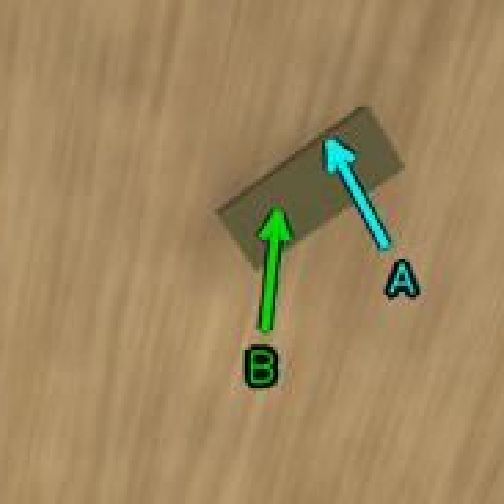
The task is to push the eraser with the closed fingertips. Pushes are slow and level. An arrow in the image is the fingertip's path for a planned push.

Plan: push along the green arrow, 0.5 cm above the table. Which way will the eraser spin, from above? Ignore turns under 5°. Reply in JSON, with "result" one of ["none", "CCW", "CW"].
{"result": "CW"}
